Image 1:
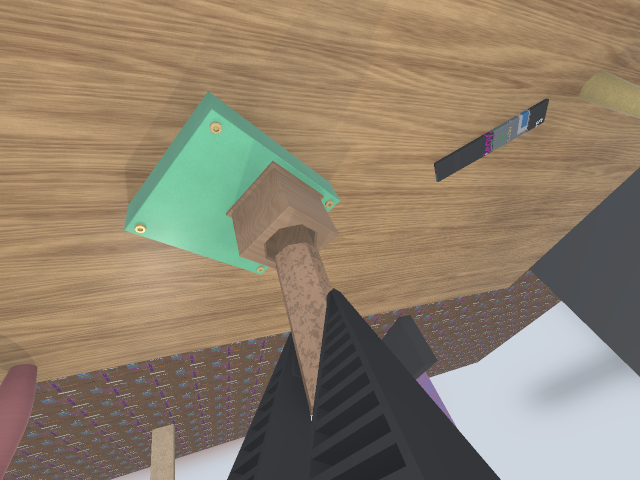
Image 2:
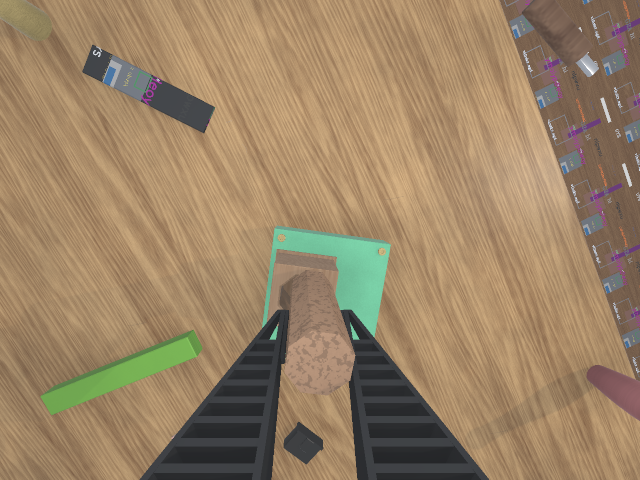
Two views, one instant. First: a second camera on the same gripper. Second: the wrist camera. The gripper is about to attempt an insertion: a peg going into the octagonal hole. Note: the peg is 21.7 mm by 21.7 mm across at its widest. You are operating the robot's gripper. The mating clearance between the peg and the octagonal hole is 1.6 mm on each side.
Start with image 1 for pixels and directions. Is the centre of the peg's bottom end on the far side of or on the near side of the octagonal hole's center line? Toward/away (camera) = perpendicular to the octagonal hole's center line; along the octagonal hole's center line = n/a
far side
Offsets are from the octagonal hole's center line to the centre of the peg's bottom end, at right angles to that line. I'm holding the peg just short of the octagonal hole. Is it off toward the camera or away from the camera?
It's off away from the camera.
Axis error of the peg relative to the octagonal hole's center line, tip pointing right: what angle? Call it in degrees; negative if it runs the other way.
2.4
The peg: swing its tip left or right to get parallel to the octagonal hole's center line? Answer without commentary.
left
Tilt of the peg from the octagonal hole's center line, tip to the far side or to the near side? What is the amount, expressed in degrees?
far side, 0.8 degrees
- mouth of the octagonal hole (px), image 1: [291, 245]
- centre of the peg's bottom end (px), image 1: [296, 258]
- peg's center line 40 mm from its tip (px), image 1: [318, 328]
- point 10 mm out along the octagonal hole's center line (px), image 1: [296, 260]
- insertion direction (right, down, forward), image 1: [-0.31, -0.70, 0.65]
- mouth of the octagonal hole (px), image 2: [302, 298]
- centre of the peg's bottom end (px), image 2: [311, 289]
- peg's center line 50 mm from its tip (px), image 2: [316, 334]
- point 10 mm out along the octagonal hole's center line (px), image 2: [302, 305]
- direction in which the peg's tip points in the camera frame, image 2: [-0.05, -0.17, 0.98]
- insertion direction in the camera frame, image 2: [-0.03, -0.13, 0.99]
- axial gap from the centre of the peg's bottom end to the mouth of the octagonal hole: 2 mm
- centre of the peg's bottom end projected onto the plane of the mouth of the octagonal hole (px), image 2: [311, 288]
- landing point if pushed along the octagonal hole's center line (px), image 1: [295, 254]
